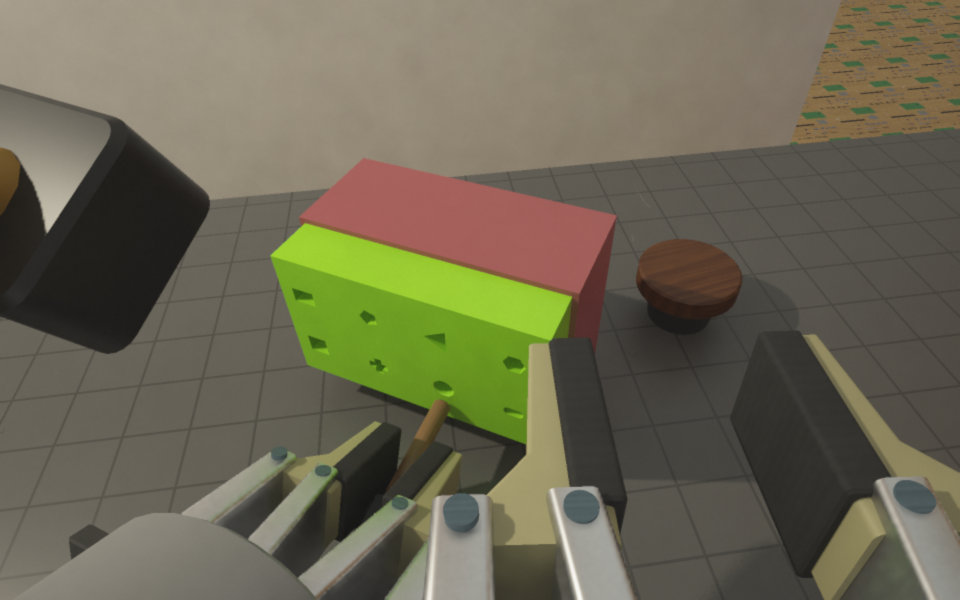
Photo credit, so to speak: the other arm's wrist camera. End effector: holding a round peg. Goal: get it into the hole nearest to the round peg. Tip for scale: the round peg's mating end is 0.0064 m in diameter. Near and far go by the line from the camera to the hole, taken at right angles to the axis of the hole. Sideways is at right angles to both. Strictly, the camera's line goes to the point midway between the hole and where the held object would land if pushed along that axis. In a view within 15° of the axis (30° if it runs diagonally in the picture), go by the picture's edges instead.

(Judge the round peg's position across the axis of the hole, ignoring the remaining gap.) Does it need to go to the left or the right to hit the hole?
left
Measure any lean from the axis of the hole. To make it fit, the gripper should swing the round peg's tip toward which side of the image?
Right
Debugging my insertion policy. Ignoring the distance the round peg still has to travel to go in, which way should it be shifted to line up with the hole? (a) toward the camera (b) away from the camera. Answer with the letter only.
a
